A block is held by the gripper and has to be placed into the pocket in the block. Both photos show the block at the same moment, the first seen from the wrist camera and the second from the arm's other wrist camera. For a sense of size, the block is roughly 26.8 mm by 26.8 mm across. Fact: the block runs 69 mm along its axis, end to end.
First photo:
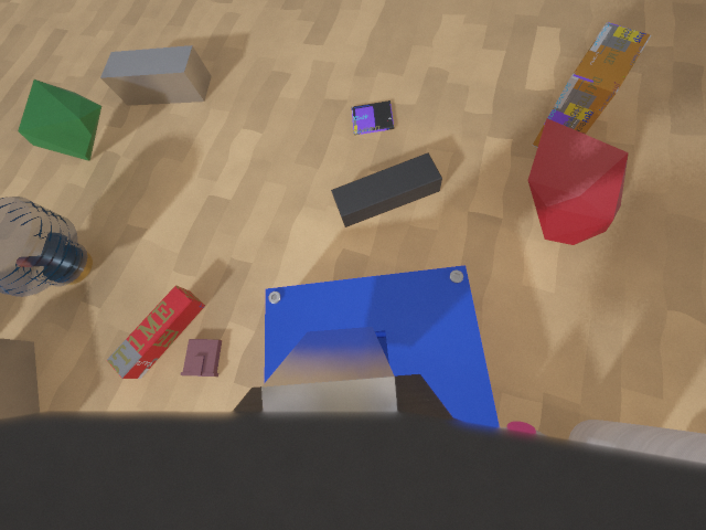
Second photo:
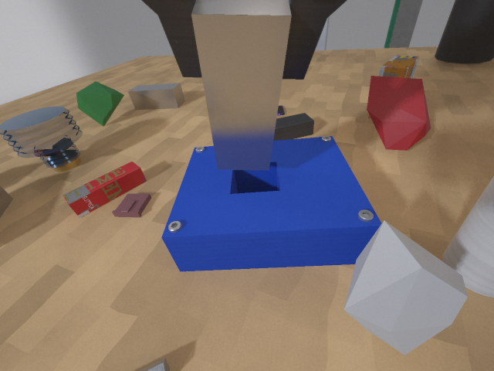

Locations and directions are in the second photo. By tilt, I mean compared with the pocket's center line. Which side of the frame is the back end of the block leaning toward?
Right
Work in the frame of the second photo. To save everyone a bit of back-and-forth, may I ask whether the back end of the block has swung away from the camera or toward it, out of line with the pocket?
Toward
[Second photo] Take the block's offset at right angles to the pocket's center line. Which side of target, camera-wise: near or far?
Far.
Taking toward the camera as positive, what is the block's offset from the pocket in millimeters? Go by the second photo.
-1 mm
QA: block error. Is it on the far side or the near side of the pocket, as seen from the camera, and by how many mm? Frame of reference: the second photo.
Far side, 1 mm
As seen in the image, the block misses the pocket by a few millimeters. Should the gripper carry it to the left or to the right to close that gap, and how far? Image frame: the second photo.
To the right, 4 mm
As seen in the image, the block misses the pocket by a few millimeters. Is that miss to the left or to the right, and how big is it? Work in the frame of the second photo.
To the left, 4 mm
